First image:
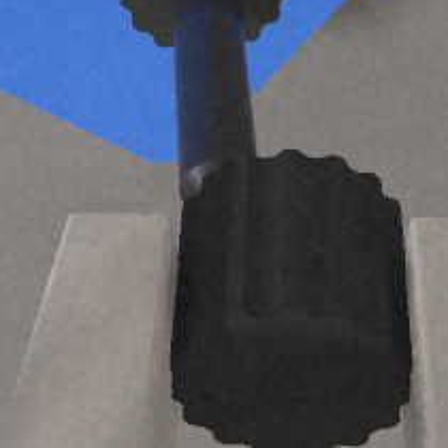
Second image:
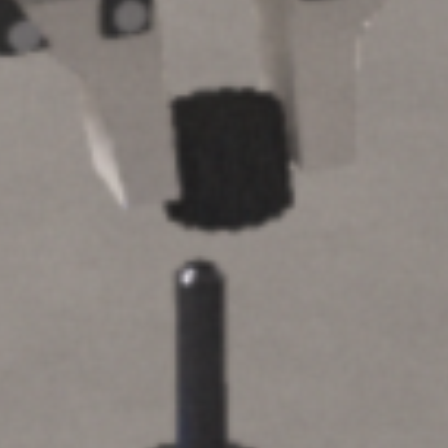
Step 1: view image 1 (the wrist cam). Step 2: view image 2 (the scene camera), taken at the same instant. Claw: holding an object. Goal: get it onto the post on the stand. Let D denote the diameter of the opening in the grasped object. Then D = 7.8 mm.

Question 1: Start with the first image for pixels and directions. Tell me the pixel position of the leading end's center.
(291, 226)

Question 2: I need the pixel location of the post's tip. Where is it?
(221, 200)

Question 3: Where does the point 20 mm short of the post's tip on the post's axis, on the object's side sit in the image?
(236, 395)

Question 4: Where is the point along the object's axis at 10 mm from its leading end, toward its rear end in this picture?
(290, 329)

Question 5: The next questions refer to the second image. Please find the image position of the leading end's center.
(229, 206)

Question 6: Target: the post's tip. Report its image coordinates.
(200, 265)

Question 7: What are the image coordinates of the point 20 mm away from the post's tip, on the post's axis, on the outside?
(198, 133)

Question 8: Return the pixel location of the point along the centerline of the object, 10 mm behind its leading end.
(222, 142)

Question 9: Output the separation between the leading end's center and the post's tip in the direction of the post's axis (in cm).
0.7

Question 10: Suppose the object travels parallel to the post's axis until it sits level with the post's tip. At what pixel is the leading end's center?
(229, 252)

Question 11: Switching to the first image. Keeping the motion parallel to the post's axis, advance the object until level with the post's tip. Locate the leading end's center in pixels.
(283, 164)

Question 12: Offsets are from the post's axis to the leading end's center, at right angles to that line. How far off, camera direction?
4 mm too close to the camera.

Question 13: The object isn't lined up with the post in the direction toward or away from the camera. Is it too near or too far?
Too near

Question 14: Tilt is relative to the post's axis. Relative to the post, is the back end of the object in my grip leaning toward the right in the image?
No

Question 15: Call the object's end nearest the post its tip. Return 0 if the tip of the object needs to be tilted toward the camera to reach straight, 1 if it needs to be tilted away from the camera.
1

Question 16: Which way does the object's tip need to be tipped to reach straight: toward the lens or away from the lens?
Away from the lens, by 2°.

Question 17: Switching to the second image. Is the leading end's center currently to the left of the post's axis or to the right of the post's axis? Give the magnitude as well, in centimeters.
0.4 cm right

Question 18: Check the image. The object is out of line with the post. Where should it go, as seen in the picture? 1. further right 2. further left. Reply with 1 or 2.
2

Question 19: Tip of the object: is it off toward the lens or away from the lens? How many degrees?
Away from the lens, 4°

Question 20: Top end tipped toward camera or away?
toward
